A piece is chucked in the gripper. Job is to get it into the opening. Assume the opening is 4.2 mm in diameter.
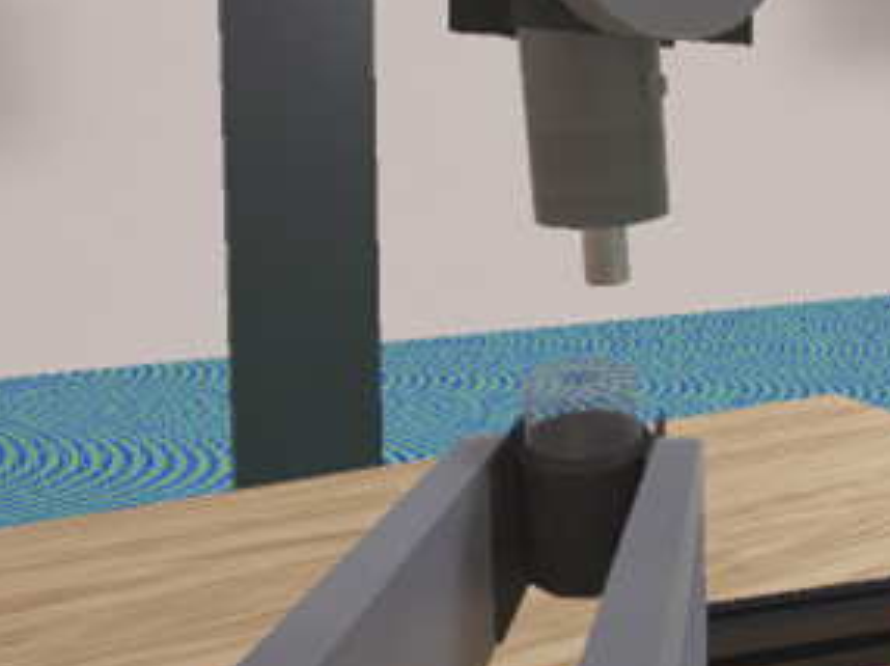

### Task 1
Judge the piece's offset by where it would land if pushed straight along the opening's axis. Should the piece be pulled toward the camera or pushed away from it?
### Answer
pushed
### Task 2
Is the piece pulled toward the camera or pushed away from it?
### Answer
pulled
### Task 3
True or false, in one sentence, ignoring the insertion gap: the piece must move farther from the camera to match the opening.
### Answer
True, it must move farther from the camera.
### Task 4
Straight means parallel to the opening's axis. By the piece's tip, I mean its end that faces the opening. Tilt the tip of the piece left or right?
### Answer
Left
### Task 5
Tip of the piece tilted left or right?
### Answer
Right
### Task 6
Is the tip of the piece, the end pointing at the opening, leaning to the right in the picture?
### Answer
Yes
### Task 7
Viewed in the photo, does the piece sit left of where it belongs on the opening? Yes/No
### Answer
No
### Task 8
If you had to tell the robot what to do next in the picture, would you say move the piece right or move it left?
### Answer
I'd say move it left.
